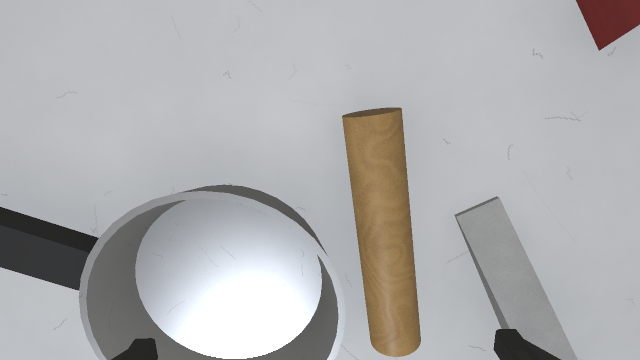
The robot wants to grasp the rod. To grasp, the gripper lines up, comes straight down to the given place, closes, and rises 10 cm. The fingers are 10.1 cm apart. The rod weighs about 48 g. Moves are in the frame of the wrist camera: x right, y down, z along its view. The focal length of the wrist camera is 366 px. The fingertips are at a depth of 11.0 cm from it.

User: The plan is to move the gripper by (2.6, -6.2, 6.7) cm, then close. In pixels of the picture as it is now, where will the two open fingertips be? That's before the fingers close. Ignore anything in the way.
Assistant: (272, 155) and (481, 150)

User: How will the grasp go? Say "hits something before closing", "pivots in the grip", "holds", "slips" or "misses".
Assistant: holds
